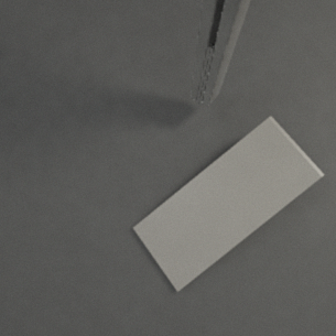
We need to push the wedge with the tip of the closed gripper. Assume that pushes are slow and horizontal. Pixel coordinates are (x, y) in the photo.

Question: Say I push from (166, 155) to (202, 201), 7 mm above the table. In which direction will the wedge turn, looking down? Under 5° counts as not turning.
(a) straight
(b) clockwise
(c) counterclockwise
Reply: c
